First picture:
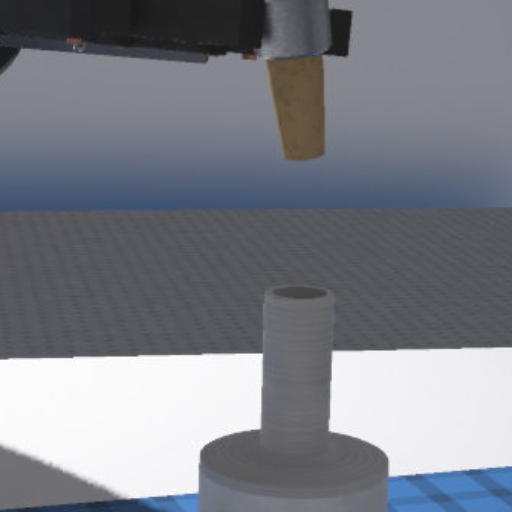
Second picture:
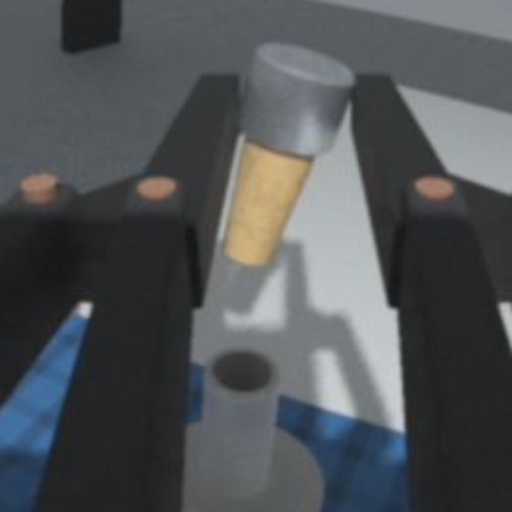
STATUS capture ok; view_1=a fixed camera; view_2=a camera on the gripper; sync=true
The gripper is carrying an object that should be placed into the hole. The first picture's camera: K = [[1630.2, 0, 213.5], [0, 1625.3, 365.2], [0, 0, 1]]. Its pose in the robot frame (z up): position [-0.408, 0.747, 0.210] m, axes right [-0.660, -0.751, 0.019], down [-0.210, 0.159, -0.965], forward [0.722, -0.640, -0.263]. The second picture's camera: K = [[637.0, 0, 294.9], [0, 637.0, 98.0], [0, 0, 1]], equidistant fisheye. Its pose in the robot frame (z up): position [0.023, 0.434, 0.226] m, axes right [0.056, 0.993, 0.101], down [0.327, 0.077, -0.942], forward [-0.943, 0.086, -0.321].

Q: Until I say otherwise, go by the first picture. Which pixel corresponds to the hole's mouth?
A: (299, 292)
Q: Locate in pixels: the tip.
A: (304, 154)
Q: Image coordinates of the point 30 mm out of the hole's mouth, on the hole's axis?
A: (303, 184)
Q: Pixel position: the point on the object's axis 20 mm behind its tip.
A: (296, 82)
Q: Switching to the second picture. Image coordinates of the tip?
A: (246, 250)
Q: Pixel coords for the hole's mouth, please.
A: (242, 371)
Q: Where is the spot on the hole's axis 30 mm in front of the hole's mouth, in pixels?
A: (250, 276)
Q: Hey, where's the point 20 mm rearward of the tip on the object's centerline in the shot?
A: (272, 171)
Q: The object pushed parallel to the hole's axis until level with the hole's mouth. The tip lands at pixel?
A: (237, 373)
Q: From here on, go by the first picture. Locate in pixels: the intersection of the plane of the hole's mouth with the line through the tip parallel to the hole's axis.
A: (299, 291)
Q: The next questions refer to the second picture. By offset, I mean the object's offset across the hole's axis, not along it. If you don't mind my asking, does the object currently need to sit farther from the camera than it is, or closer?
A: farther
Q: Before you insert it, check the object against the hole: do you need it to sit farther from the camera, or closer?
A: Farther
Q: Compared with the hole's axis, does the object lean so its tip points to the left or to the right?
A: Left
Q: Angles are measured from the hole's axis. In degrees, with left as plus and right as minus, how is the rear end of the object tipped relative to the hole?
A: -11°
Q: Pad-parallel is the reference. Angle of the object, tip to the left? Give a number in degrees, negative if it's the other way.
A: 17
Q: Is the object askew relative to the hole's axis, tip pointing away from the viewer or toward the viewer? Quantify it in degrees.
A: 1° toward
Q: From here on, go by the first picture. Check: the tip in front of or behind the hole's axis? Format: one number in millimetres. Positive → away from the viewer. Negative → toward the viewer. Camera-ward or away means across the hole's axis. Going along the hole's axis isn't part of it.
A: 1.7
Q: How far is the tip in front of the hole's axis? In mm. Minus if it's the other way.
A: -1.7
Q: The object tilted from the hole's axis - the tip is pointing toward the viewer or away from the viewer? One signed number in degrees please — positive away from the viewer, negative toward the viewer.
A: 8
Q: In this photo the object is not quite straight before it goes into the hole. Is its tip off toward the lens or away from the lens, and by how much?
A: Away from the lens, 8°
